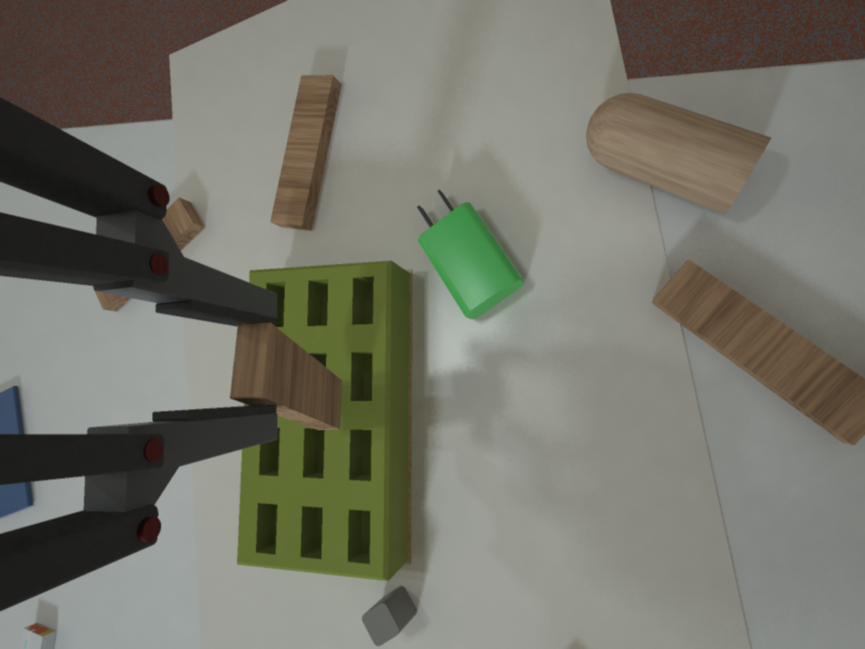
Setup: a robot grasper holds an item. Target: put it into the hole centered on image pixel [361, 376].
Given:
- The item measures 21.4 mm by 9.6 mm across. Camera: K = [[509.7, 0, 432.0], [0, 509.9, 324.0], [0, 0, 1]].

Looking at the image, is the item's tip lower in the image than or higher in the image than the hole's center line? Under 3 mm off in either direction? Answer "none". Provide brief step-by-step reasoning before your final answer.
Tip at [330, 405], hole at [361, 376]
Gap along the axis ≈ 10.9 mm
Pushed straight in, it lands at [341, 404]
Its miss has a component of 27.2 px down in the image
Scale that way ≈ 2.2 px/mm
Offset = 27.2 / 2.2 = 12.4 mm
Final answer: lower
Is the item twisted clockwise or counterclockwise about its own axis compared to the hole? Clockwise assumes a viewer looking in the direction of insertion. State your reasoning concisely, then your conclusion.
Across its tip, its midline runs from [329, 429] to [331, 380]
Matched to the hole, that would run from [328, 429] to [332, 380]
So it's rolled about 2° counterclockwise
Final answer: counterclockwise
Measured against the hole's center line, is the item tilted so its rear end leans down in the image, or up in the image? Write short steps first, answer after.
Tip at [330, 405]
50 mm back along its center line: [293, 383]
If it were straight, that would be at [264, 410]
The difference has a component of 26.2 px up in the image
At about 2.93 px/mm, that's 26.2 / 2.93 = 8.9 mm
Its rear end leans asin(8.9 / 50) = 10° that way, so its tip points down in the image
Final answer: up
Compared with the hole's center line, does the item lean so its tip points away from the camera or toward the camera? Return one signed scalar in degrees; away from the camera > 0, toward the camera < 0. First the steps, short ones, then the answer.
Tip at [330, 405]
50 mm back along its center line: [293, 383]
If it were straight, that would be at [264, 410]
The difference has a component of 25.5 px toward the camera
At about 2.56 px/mm, that's 25.5 / 2.56 = 10.0 mm
Its rear end leans asin(10.0 / 50) = 12° that way, so its tip points away from the camera
Final answer: 12
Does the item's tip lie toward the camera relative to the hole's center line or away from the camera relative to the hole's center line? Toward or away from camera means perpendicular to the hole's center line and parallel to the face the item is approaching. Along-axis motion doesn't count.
away
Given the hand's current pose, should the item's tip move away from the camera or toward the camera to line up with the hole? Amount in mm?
toward, 10.1 mm
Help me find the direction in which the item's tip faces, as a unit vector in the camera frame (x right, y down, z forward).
[0.07, 0.30, 0.95]
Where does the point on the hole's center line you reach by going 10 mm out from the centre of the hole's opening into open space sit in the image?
[352, 376]
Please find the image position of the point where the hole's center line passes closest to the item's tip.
[351, 376]
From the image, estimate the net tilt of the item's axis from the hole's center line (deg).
16 deg
